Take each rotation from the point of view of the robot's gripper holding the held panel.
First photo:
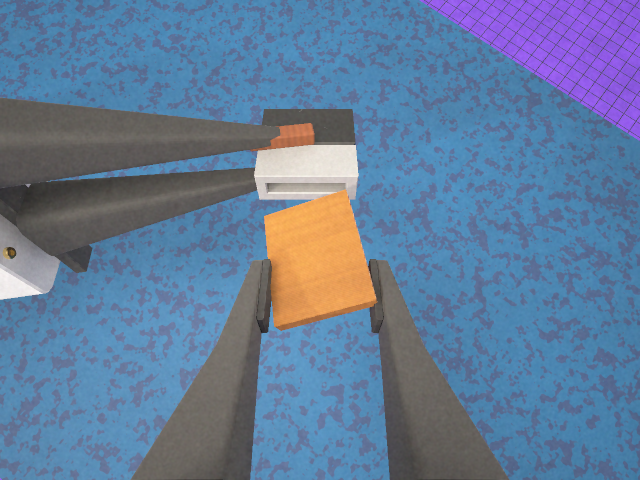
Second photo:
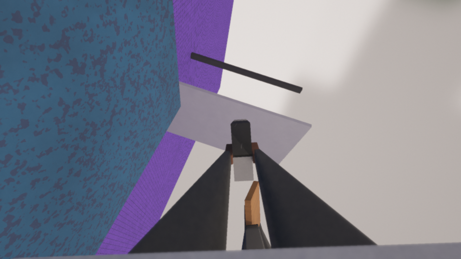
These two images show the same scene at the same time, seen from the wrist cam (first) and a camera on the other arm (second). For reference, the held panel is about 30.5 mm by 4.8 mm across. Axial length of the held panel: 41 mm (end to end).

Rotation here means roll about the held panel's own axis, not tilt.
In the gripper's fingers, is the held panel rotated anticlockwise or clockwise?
Anticlockwise
